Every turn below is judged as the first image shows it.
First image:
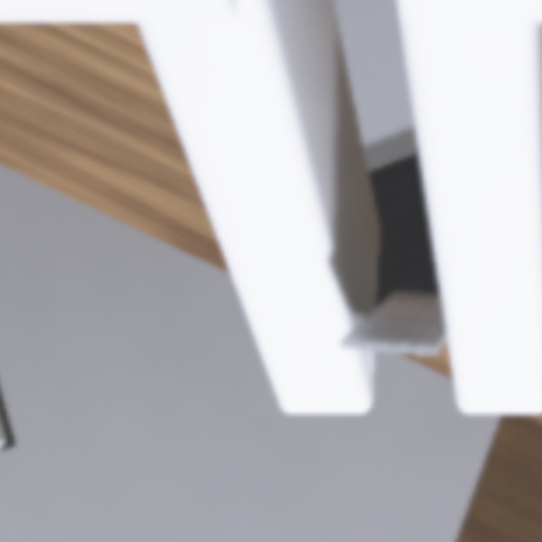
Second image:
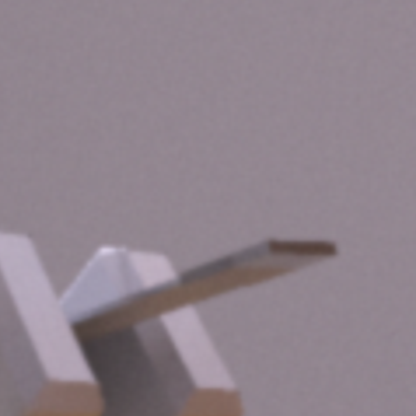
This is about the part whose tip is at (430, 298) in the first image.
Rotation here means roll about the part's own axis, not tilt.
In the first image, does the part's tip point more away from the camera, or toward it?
Away
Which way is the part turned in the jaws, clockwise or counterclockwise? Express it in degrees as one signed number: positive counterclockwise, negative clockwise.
-4
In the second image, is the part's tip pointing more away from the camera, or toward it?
Toward
